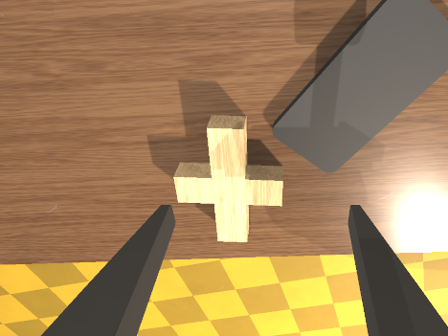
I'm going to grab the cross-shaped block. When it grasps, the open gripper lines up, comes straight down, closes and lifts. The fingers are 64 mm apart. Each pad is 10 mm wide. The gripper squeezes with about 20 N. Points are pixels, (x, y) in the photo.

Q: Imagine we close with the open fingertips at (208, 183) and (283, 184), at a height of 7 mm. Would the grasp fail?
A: Yes.
